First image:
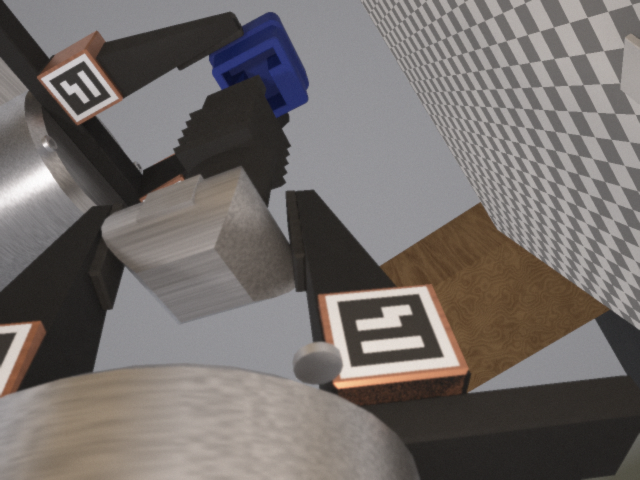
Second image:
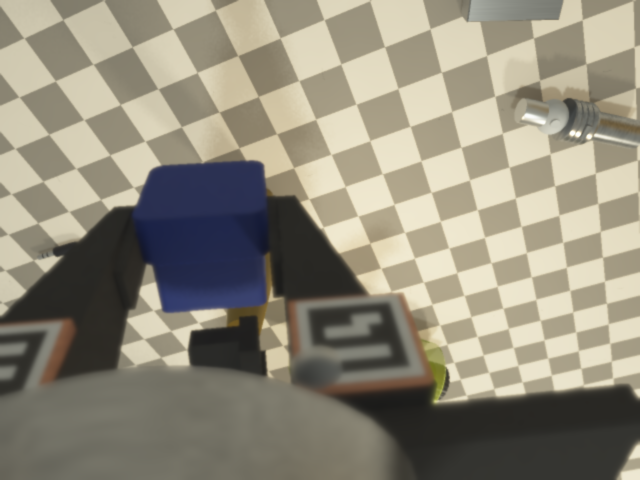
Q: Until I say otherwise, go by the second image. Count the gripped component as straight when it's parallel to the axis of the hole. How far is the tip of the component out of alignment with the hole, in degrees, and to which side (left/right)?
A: 1.7 degrees, right
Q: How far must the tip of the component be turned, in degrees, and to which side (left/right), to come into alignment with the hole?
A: 1.7 degrees, left
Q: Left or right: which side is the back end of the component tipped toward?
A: Left
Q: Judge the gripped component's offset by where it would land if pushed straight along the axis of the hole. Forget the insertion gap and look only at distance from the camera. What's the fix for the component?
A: Move it away from the camera.
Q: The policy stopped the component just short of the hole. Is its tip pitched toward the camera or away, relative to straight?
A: Its tip is pitched away from the camera.
